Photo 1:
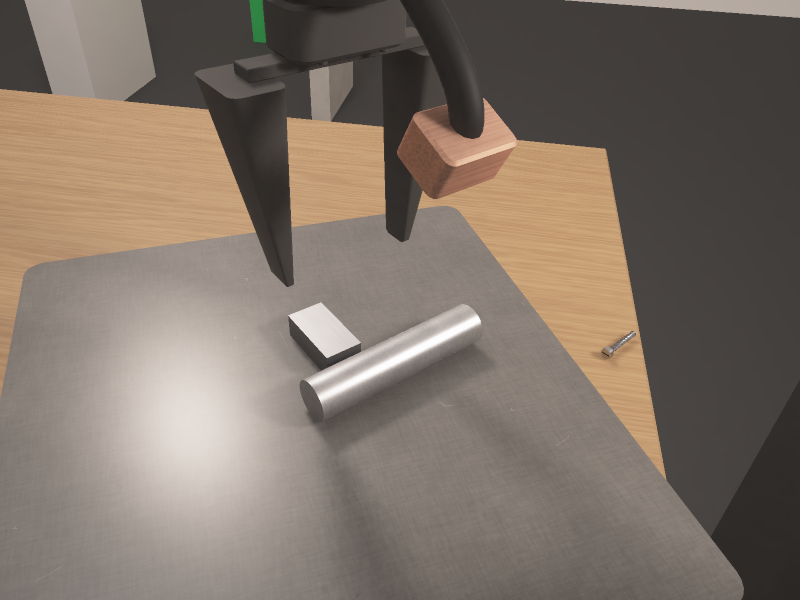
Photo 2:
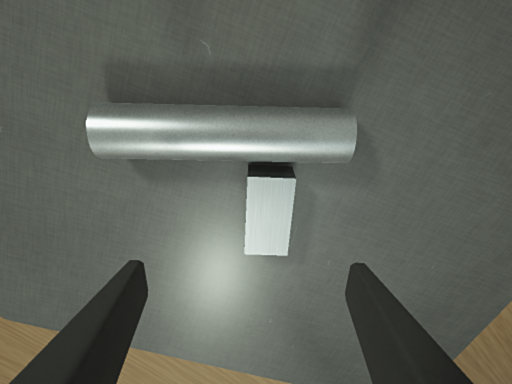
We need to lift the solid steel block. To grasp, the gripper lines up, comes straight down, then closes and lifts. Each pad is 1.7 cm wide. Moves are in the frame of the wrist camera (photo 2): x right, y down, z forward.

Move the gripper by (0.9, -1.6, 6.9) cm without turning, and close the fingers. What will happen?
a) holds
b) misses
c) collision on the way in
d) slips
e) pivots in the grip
a

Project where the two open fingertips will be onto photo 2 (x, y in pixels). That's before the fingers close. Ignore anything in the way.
(202, 218) and (329, 220)

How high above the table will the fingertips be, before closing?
0.3 cm

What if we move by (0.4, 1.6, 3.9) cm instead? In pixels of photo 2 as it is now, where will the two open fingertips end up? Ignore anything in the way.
(182, 287) and (333, 289)

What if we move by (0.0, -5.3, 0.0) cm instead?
(146, 134) and (347, 138)
